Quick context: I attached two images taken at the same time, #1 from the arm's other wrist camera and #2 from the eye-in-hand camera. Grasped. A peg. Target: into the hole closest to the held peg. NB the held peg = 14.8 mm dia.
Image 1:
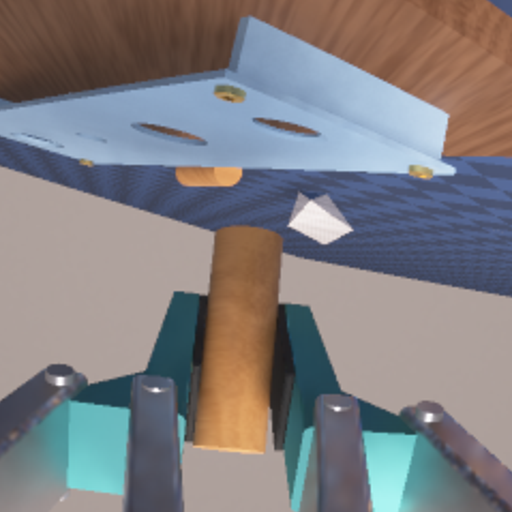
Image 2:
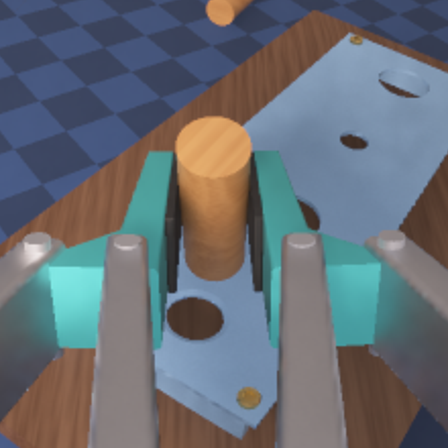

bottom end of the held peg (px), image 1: [249, 237]
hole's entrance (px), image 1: [285, 130]
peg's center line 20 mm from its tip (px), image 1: [240, 328]
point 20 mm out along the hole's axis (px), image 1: [265, 219]
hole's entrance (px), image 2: [195, 315]
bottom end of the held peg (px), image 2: [214, 254]
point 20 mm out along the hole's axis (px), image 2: [202, 266]
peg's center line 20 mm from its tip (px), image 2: [214, 212]
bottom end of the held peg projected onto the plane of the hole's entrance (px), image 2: [205, 315]
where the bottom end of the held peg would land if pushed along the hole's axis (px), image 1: [274, 128]
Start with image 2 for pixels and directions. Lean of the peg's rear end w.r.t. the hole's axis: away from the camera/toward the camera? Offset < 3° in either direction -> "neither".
toward
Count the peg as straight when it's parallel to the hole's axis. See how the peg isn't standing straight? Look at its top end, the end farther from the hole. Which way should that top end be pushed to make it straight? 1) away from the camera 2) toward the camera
1
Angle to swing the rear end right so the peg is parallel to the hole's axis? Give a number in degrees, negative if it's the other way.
+4
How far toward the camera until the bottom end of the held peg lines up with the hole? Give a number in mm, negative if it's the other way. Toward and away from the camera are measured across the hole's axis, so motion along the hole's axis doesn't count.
0
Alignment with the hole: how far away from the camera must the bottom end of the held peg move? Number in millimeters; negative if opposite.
0
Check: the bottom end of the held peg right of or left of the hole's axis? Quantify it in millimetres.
right, 3 mm
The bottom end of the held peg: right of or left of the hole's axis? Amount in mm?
right, 3 mm
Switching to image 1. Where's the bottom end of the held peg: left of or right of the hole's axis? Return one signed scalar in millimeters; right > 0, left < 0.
-3
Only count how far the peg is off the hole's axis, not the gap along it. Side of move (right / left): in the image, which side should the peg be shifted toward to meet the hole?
Right
